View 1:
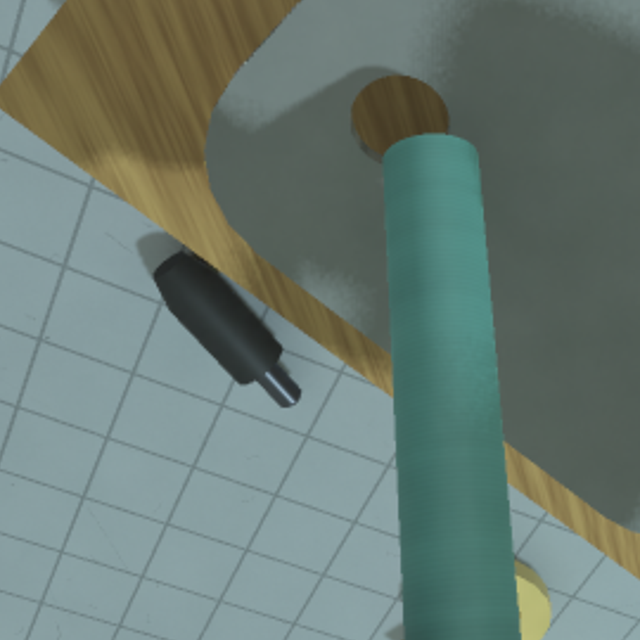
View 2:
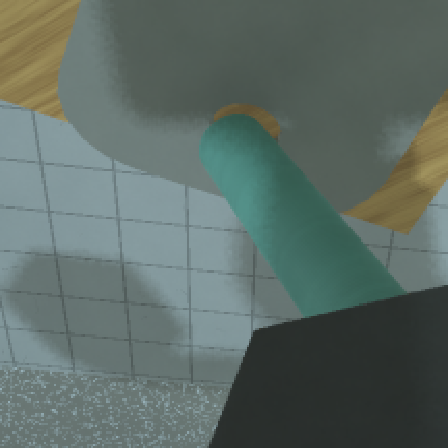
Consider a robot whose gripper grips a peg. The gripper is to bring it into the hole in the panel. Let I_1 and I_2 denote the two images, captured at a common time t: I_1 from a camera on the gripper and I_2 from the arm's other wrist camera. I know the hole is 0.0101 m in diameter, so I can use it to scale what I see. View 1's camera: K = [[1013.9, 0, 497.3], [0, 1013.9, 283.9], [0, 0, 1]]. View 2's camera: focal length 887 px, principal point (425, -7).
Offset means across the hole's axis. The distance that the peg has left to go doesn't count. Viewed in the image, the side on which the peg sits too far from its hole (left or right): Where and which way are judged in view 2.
Left

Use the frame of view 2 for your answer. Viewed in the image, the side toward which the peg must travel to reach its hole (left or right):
Right

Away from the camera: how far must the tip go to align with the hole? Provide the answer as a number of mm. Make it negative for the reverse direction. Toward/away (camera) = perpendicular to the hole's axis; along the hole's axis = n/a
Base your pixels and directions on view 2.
3.3

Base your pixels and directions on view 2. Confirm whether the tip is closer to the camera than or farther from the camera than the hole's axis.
closer

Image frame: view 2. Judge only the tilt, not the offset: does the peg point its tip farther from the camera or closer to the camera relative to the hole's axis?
farther

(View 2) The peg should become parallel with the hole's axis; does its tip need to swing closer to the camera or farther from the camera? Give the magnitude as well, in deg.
closer, 25°

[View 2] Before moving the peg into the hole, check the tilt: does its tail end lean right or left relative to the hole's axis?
right

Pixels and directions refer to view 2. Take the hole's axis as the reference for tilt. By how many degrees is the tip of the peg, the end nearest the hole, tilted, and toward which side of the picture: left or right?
24° to the left
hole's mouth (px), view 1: (399, 122)
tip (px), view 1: (430, 159)
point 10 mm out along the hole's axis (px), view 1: (393, 164)
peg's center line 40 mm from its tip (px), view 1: (459, 589)
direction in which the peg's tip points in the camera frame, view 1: [-0.08, -0.91, 0.40]
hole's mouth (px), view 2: (245, 130)
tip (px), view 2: (232, 145)
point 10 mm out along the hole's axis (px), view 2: (231, 182)
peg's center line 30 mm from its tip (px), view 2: (320, 261)
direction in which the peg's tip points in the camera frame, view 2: [-0.49, -0.27, 0.83]
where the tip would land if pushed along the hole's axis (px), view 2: (242, 112)
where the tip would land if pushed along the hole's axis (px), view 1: (432, 132)

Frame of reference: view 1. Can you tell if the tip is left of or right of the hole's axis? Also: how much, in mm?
right, 3.4 mm

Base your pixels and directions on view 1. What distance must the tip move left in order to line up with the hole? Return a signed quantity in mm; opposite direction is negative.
3.4
